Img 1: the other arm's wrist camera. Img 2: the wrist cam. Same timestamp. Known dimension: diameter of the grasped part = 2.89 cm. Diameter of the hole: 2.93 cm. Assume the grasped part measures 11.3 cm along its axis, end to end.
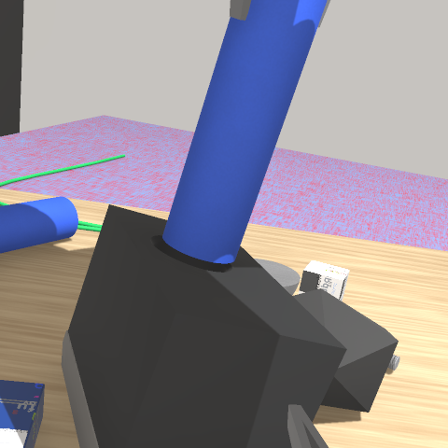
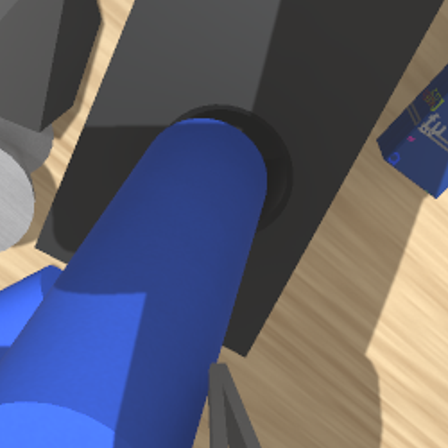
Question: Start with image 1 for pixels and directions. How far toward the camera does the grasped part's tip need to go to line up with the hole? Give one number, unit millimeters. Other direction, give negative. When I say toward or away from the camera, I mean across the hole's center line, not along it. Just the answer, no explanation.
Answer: 3.4

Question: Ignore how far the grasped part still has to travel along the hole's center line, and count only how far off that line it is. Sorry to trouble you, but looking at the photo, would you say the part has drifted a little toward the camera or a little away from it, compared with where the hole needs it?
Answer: away

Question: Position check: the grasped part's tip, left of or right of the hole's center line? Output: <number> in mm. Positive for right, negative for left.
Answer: 1.9

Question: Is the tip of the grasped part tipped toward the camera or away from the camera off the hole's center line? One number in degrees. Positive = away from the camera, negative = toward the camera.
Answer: 2

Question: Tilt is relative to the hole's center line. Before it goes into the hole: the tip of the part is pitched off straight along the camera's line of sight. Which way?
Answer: Away from the lens

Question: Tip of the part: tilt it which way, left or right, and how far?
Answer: 2° to the left

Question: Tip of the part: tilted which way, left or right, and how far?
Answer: 2° to the right
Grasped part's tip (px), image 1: (199, 247)
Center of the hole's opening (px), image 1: (191, 253)
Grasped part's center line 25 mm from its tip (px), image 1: (219, 184)
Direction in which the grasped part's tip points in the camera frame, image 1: [-0.30, 0.89, 0.33]
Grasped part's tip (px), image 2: (203, 179)
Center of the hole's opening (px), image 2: (222, 173)
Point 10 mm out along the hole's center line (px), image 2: (212, 188)
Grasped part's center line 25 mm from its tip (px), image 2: (183, 221)
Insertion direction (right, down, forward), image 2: [0.25, -0.34, 0.91]
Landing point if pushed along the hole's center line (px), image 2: (206, 175)
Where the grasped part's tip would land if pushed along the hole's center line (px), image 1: (196, 252)
